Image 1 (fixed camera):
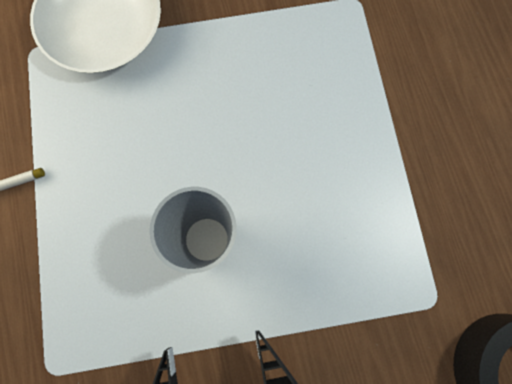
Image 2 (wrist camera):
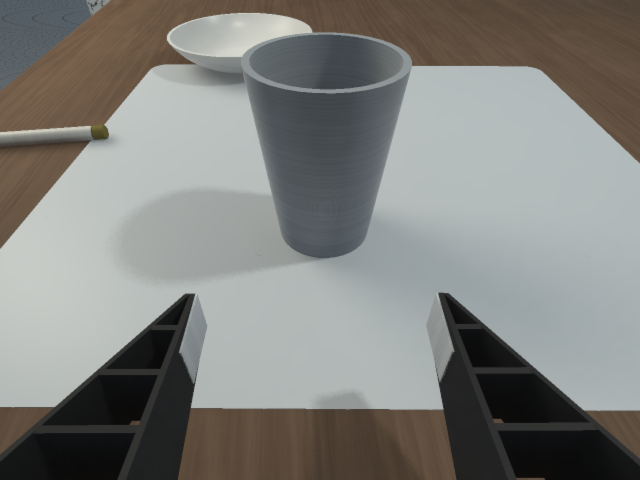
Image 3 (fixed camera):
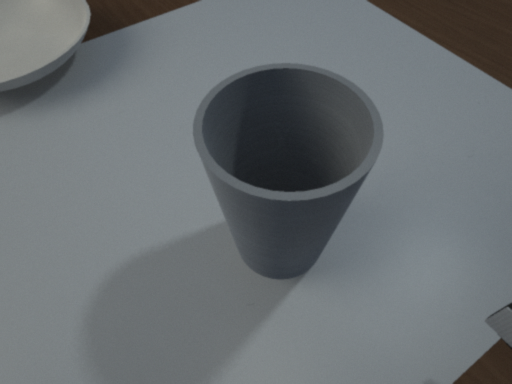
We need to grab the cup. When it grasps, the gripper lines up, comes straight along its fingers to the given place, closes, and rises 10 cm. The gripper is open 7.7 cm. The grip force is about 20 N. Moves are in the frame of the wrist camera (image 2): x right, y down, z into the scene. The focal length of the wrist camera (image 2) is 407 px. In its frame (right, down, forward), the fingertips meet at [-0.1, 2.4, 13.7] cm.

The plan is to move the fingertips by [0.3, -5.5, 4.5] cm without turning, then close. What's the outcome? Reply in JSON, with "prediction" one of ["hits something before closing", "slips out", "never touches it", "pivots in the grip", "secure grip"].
{"prediction": "slips out"}

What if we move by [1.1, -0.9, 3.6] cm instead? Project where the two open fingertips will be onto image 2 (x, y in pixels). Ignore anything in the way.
[253, 273] and [433, 273]

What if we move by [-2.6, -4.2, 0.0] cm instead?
[124, 185] and [352, 184]

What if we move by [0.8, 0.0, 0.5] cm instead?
[229, 308] and [449, 307]

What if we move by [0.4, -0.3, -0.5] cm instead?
[210, 304] and [447, 303]

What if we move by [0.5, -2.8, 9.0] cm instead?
[258, 231] and [396, 231]

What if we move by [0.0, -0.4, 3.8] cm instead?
[228, 286] and [406, 286]
